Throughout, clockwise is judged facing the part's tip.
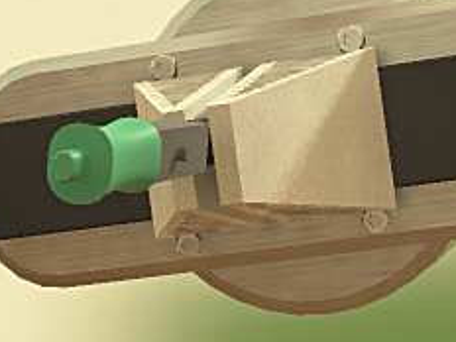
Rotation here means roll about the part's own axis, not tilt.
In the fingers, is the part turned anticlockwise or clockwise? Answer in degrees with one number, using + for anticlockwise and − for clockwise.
-14
